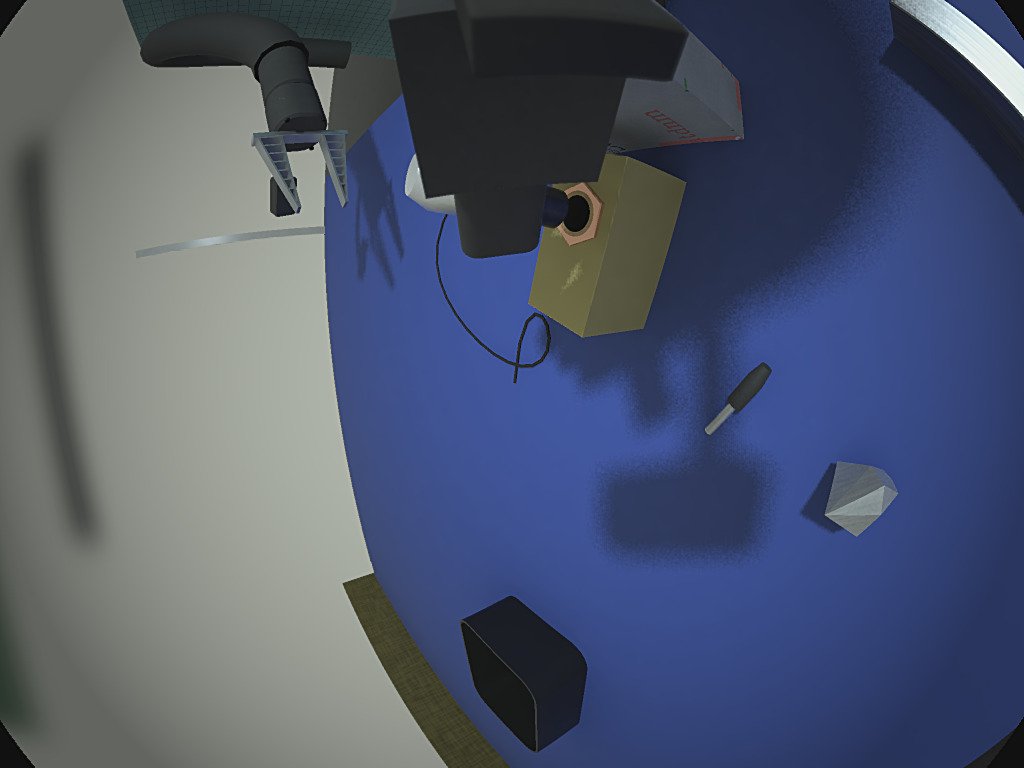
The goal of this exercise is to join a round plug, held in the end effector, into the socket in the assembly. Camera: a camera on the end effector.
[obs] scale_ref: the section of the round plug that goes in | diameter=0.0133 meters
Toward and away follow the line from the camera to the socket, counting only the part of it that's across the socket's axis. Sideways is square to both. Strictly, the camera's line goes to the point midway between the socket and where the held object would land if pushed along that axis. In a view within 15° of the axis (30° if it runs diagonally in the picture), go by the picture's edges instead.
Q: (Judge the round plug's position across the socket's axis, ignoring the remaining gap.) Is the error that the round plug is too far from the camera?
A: No
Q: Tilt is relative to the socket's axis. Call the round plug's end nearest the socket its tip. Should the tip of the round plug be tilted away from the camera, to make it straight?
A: Yes
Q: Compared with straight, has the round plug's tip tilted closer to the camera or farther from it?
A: Closer to the camera.
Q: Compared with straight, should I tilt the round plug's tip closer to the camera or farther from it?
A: Farther from the camera.
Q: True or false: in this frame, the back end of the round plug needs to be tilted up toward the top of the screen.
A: False
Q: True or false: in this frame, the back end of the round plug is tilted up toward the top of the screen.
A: True
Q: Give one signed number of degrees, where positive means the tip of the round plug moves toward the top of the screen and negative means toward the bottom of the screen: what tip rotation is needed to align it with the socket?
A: 7
